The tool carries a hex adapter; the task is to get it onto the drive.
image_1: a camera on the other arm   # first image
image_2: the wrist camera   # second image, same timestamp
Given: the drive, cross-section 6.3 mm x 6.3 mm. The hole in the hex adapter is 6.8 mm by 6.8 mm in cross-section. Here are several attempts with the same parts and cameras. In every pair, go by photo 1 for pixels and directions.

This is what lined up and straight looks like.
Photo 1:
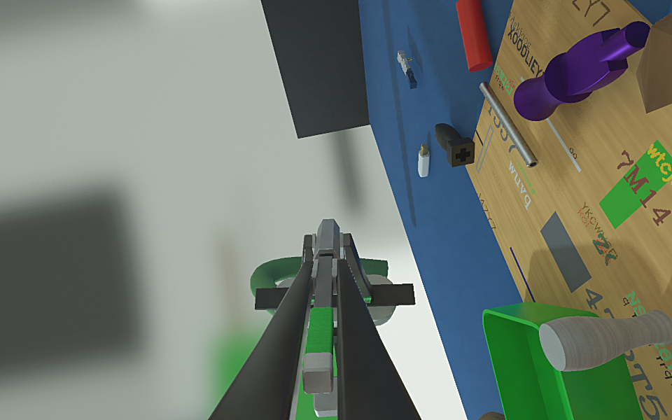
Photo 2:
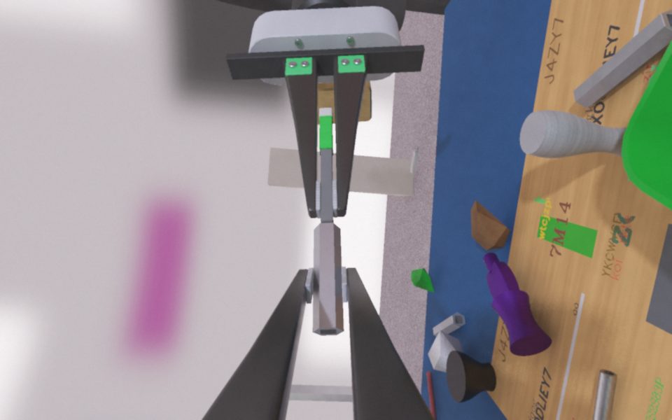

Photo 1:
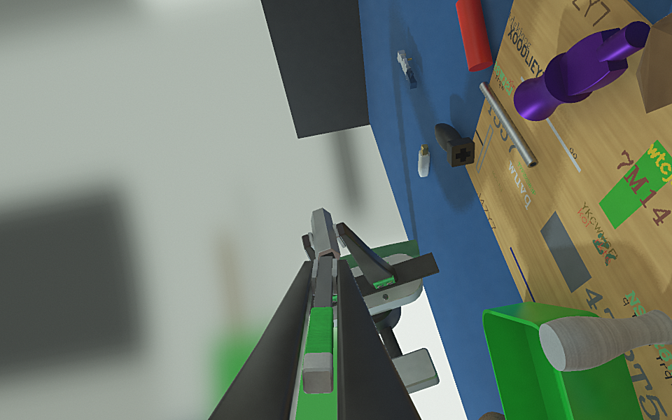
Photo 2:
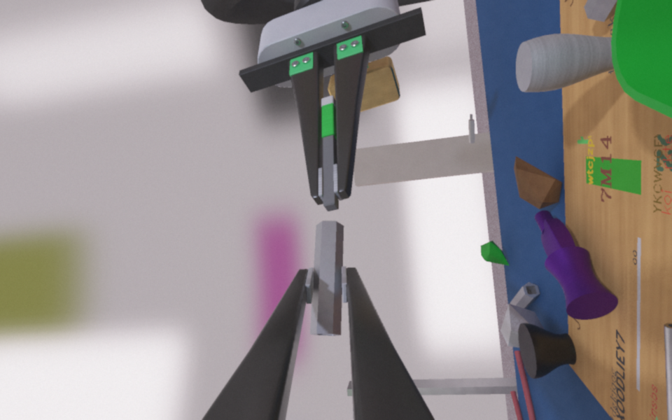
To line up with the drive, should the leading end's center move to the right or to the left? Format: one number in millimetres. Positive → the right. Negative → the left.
-1

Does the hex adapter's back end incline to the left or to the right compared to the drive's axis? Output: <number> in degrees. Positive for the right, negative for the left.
-8
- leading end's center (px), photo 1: (328, 259)
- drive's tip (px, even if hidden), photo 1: (326, 262)
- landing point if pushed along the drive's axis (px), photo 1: (328, 269)
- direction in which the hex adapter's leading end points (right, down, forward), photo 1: [0.12, 0.41, -0.90]

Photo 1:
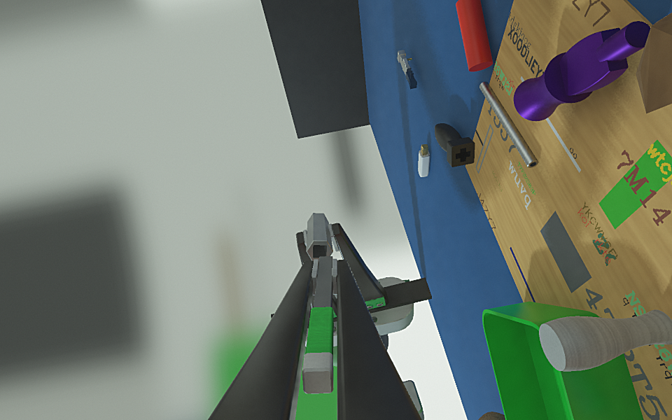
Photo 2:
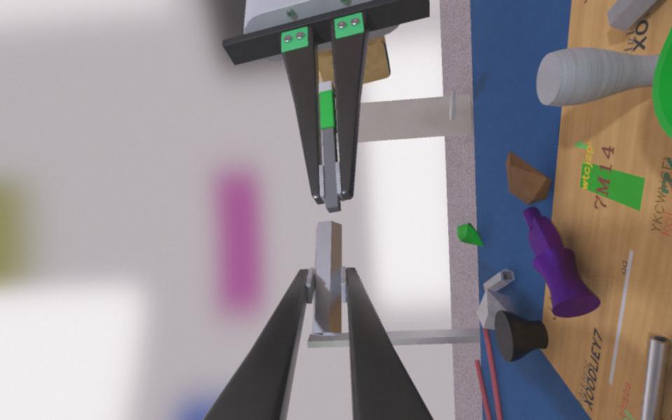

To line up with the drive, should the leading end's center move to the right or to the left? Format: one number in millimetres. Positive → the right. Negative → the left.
+4

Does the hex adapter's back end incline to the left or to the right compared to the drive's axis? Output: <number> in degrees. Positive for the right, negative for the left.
-4
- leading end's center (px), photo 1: (319, 251)
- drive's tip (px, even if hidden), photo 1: (326, 262)
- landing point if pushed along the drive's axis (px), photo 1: (319, 256)
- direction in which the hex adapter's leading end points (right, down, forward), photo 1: [0.06, 0.26, -0.96]

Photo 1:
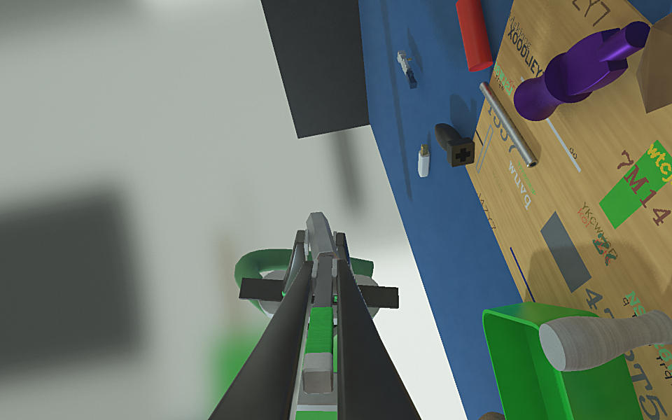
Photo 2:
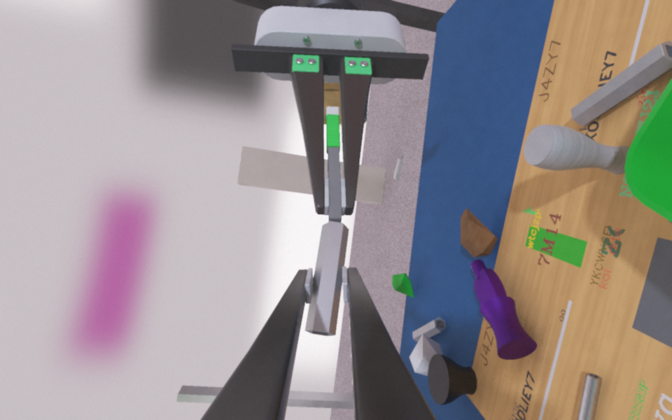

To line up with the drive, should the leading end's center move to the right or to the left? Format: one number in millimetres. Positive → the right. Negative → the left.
0

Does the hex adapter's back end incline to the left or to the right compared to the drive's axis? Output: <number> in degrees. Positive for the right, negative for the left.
-9
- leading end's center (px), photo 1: (326, 262)
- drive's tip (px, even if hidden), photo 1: (326, 262)
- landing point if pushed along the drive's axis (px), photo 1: (326, 265)
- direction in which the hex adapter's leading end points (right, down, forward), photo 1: [0.15, 0.37, -0.92]

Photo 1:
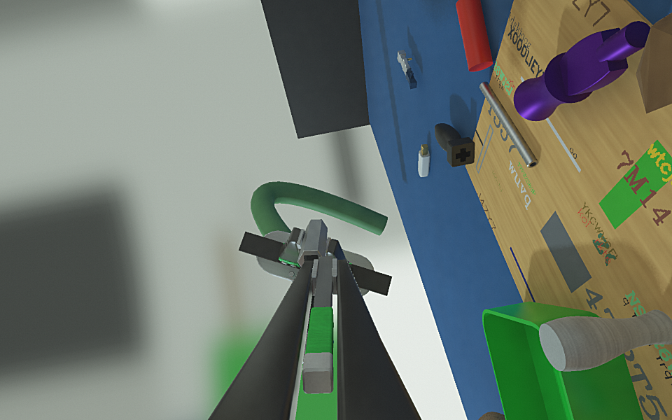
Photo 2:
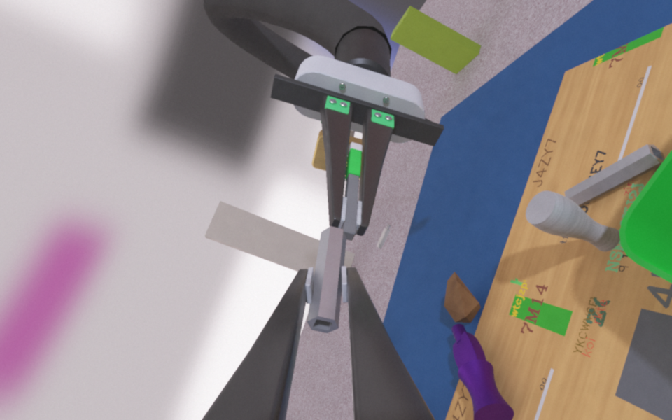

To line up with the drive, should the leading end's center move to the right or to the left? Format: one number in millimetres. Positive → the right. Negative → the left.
+7

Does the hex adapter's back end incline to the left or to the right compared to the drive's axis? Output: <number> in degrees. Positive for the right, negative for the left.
0
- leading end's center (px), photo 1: (311, 261)
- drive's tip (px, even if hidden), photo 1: (326, 262)
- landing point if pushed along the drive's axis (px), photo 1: (311, 262)
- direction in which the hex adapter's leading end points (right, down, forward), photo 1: [0.00, 0.27, -0.96]
